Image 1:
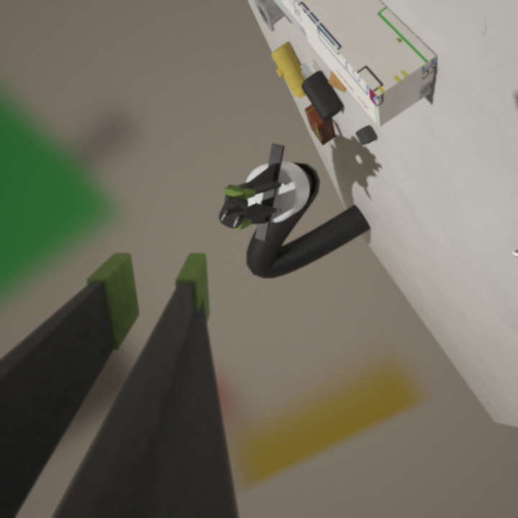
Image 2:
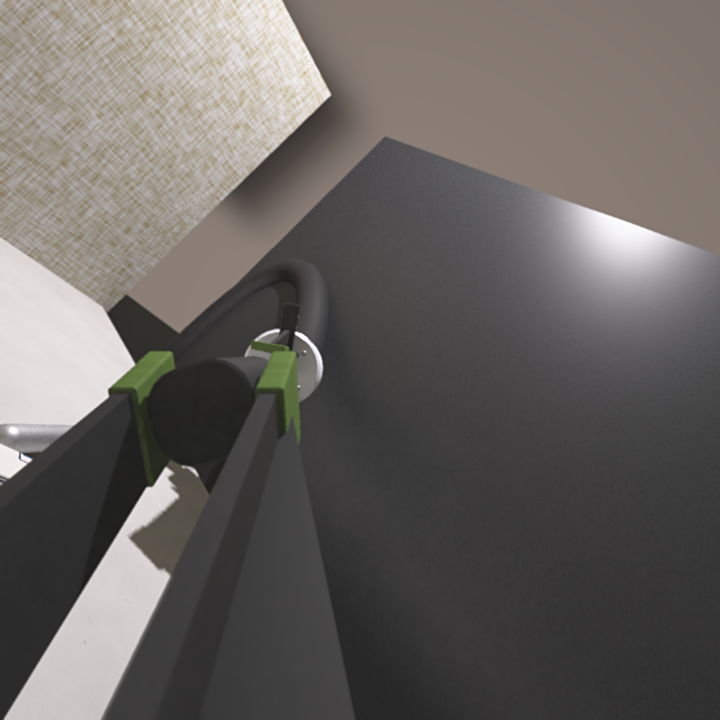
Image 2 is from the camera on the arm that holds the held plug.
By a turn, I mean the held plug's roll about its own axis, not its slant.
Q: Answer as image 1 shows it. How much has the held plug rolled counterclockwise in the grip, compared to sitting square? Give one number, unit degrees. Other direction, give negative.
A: -17
